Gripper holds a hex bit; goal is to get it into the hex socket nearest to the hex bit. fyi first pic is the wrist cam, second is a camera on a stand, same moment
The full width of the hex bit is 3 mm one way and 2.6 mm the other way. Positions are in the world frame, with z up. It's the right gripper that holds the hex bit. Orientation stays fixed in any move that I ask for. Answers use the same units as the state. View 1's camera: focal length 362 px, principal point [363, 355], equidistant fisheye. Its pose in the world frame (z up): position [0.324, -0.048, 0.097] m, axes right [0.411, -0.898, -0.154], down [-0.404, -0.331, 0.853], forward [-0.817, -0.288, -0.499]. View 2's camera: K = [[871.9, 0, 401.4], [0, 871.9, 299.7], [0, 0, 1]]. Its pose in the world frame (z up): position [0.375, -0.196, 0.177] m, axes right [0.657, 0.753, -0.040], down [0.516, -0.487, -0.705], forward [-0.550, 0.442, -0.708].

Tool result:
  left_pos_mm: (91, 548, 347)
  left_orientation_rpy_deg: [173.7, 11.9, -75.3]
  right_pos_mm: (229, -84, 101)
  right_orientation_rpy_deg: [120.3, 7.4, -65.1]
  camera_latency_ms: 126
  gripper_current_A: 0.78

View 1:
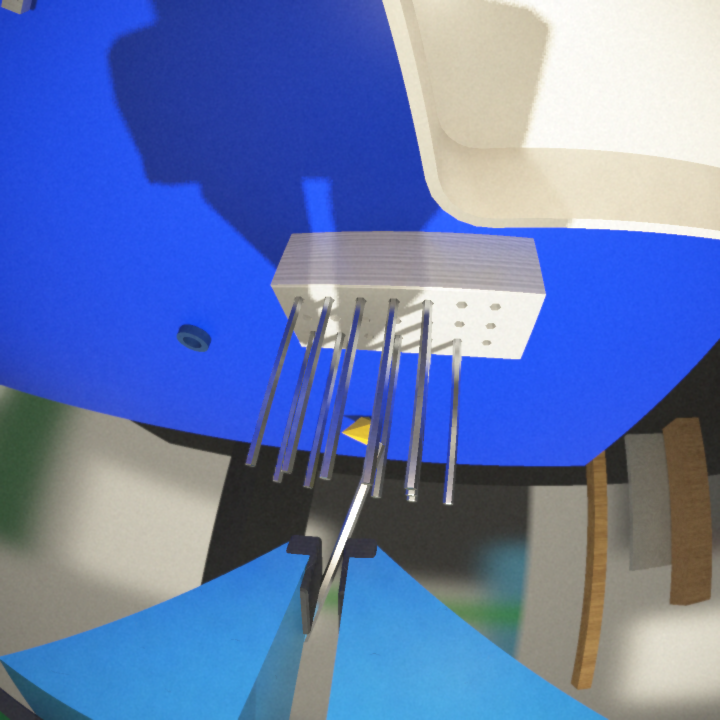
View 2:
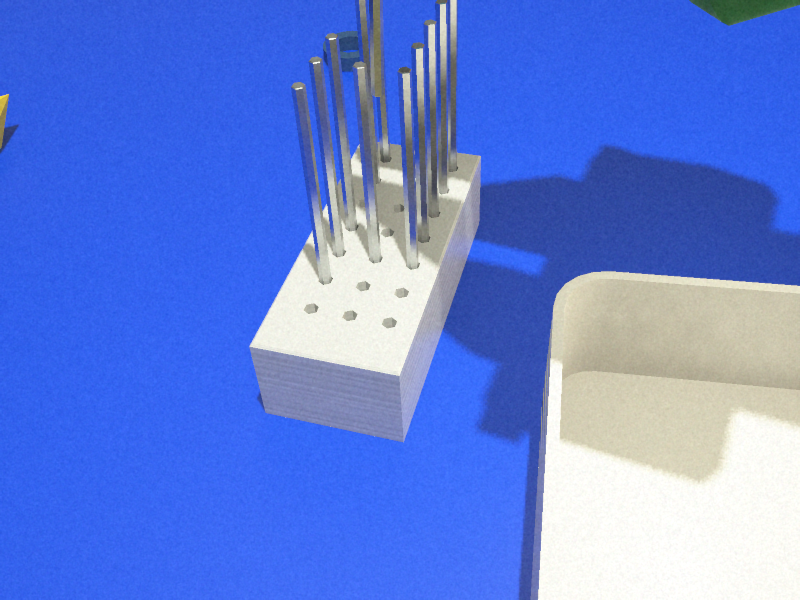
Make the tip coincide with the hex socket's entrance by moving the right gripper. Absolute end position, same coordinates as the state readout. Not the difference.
(229, -84, 59)
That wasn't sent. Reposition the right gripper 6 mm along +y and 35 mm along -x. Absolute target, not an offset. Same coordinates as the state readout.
(194, -78, 101)
